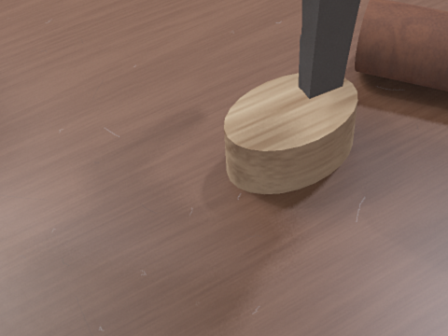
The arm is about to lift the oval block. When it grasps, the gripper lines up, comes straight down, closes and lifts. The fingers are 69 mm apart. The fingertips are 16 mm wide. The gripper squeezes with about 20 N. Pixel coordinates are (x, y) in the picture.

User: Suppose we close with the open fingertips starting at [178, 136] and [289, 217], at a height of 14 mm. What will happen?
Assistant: A finger catches its edge, and pushes it aside.
